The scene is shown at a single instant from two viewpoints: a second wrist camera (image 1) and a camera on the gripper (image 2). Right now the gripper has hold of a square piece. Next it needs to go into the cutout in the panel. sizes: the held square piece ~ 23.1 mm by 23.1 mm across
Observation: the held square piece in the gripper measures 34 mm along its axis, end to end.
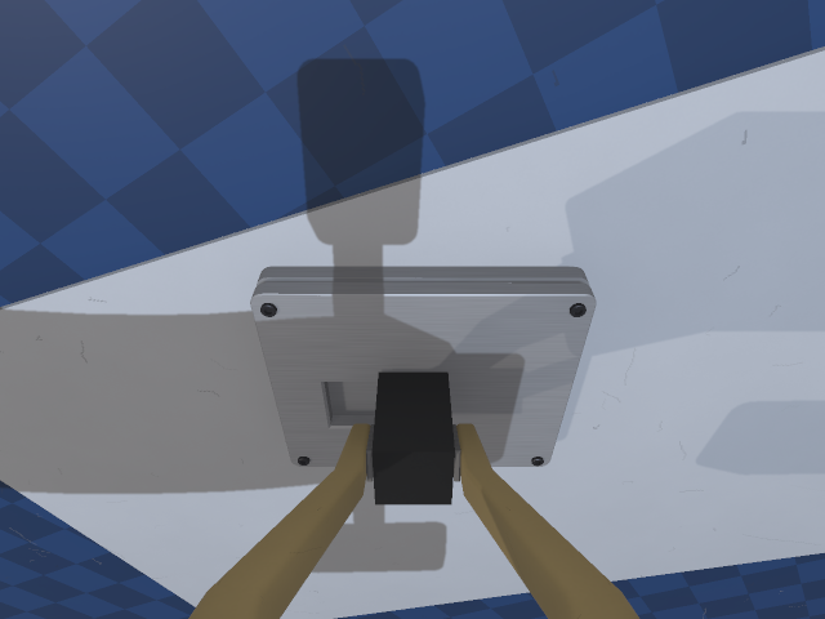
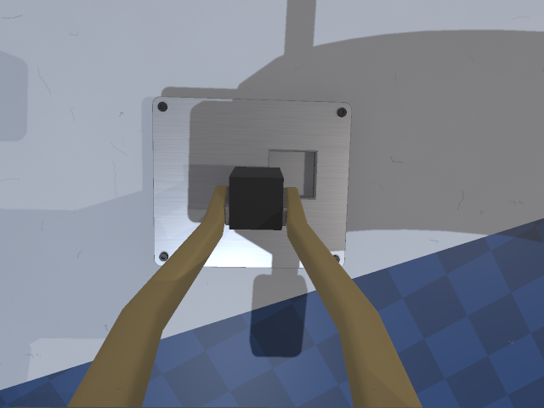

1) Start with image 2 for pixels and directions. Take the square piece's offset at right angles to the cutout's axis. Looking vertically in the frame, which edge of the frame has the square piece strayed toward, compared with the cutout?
The bottom edge
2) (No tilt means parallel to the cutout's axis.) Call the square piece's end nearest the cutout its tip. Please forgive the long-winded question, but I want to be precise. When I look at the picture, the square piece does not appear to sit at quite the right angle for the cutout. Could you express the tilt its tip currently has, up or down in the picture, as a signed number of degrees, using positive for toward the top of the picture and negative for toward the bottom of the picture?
+7°
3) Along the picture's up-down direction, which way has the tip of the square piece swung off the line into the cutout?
Upward
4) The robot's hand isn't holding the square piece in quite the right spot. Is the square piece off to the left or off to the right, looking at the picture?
It's off to the left.
